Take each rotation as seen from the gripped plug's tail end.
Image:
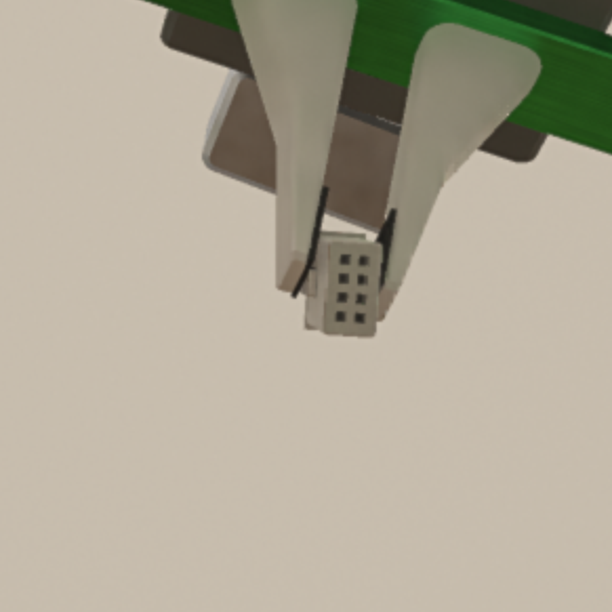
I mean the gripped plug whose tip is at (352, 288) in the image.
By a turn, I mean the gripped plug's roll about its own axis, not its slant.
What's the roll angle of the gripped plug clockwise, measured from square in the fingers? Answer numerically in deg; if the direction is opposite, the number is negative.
+13.8
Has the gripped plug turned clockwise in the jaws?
yes
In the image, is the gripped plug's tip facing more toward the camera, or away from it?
toward
